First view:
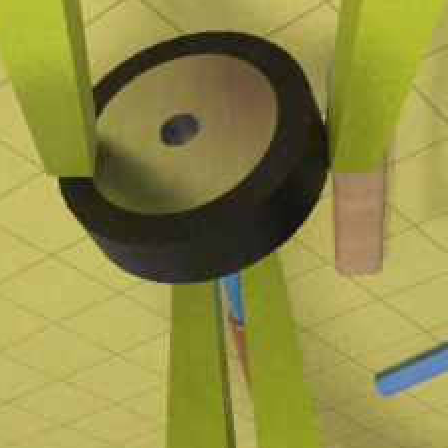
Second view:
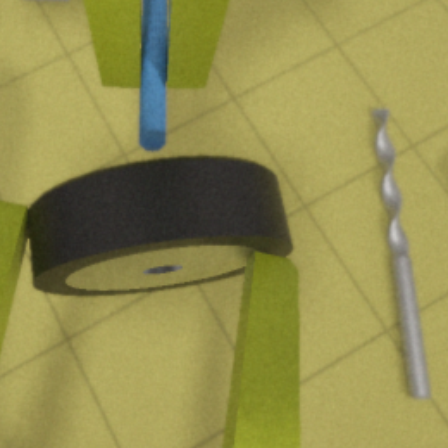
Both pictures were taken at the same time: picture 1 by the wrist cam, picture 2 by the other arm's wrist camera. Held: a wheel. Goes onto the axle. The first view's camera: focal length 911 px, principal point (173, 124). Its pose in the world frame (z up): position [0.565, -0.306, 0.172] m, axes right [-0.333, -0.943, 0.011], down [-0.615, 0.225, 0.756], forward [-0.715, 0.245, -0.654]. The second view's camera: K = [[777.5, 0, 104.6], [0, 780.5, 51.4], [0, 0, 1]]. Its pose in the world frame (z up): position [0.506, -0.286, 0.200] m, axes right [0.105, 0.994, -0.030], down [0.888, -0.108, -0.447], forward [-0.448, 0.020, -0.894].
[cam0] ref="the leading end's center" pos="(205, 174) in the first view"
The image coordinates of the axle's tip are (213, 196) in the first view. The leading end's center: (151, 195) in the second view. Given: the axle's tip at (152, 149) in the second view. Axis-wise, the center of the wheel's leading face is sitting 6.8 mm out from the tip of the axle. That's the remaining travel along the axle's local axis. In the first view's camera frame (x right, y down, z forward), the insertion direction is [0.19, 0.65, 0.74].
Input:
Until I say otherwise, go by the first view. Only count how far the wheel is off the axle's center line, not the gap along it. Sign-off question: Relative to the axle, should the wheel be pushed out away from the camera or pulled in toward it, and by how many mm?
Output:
Out away from the camera, 1.5 mm

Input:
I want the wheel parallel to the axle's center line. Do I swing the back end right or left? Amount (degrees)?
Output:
Right, 9.3°

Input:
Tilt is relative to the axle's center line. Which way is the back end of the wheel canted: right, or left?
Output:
It's canted left.

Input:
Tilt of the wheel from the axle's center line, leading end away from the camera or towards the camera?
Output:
Towards

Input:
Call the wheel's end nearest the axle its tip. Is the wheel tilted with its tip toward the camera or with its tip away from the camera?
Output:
It's tilted 1.9° with its tip toward the camera.
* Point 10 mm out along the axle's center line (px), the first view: (200, 149)
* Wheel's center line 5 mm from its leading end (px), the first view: (191, 151)
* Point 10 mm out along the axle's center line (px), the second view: (150, 223)
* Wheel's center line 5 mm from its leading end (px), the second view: (157, 234)
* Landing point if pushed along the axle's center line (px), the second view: (152, 145)
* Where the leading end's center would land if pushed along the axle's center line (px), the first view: (213, 206)

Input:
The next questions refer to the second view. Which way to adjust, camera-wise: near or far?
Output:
Far.
